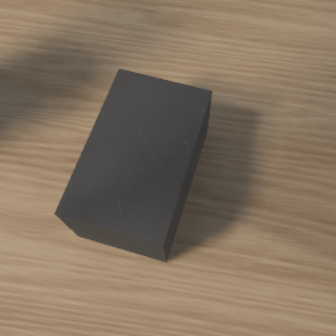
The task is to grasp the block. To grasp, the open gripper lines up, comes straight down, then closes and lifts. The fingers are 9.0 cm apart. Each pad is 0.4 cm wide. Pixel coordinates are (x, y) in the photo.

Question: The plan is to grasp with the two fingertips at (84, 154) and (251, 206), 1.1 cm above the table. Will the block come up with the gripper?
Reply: Yes.
